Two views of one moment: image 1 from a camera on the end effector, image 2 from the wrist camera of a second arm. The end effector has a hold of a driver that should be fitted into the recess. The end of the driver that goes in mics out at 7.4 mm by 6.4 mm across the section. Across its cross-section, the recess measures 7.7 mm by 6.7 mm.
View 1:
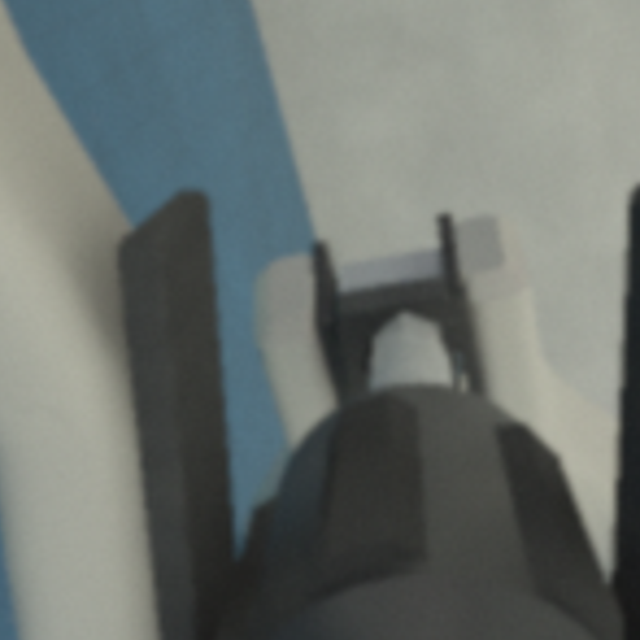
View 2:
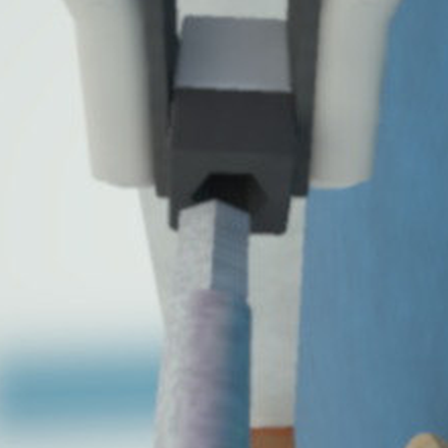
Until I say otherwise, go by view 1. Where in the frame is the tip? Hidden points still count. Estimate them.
(409, 349)
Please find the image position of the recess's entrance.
(398, 360)
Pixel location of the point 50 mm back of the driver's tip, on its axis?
(416, 481)
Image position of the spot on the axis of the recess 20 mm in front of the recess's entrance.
(399, 420)
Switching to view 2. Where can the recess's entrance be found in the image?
(229, 198)
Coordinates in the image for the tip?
(214, 221)
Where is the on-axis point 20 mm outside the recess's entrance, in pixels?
(225, 385)
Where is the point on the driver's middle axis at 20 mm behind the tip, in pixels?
(202, 424)
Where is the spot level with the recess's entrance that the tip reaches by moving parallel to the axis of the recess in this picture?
(215, 208)
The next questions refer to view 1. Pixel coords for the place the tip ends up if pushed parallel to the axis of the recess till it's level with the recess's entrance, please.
(409, 344)
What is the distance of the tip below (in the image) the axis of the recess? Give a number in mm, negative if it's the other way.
-1.6
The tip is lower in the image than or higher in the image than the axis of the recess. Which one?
Higher
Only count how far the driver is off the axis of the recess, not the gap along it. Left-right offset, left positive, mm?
-1.1 mm
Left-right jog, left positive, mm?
1.1 mm
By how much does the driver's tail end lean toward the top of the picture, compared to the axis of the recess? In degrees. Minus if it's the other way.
+4.4
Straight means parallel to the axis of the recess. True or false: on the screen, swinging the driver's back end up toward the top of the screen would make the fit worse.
True
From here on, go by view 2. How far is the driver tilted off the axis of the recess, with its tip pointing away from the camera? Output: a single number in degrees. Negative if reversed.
-4.4
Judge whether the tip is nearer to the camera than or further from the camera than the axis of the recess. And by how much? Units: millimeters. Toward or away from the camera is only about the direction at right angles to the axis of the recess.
Further, 1.4 mm
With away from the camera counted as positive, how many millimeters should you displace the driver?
-1.4 mm
